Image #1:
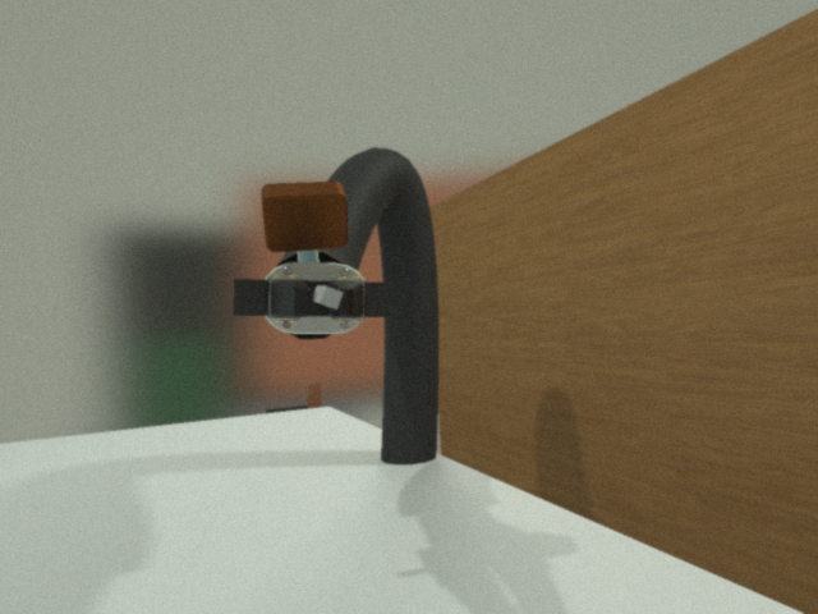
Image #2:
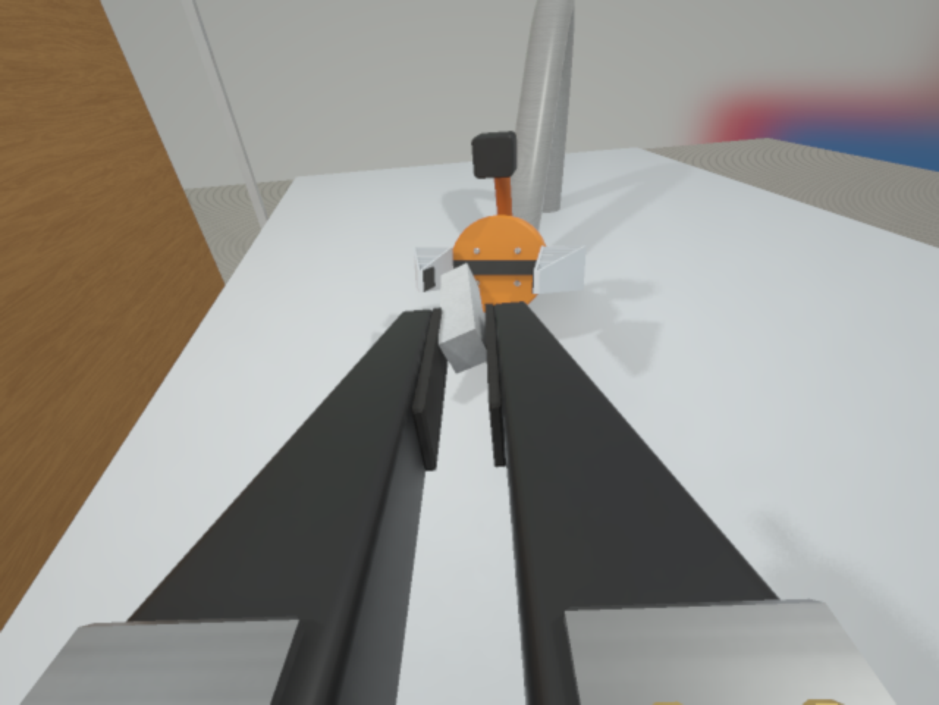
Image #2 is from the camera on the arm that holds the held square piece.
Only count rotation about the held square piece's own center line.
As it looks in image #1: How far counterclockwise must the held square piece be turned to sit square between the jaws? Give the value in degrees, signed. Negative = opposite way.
19
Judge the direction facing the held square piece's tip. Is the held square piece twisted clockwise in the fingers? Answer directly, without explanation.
yes
